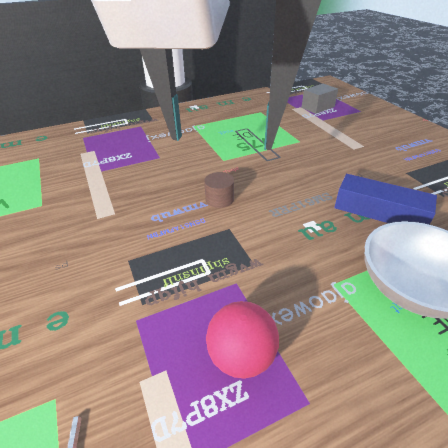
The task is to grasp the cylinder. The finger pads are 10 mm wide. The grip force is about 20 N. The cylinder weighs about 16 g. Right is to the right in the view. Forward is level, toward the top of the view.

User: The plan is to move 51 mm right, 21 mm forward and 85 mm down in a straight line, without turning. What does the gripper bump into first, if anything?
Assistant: The cylinder
